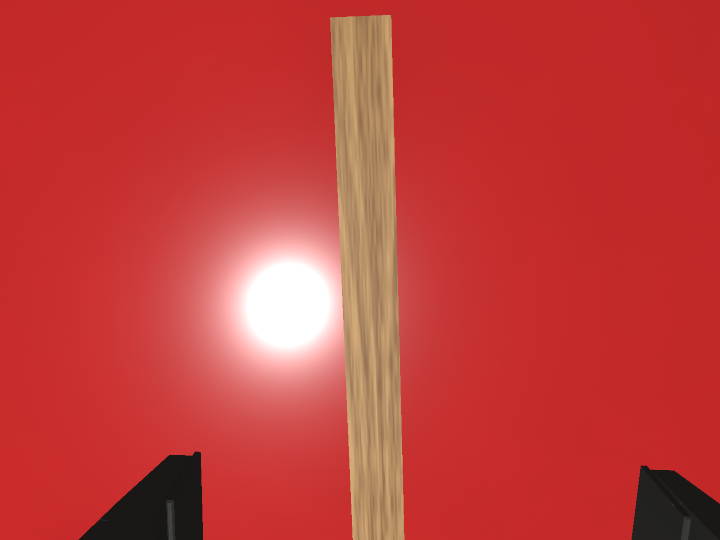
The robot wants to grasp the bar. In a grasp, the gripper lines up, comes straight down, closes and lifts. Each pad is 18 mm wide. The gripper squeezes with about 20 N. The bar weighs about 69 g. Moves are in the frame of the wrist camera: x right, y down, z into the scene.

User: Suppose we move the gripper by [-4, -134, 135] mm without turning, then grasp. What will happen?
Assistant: It's held firmly, and lifts cleanly.

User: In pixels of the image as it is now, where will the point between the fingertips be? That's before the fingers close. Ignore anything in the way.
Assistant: [374, 32]

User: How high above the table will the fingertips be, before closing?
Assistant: 4 mm
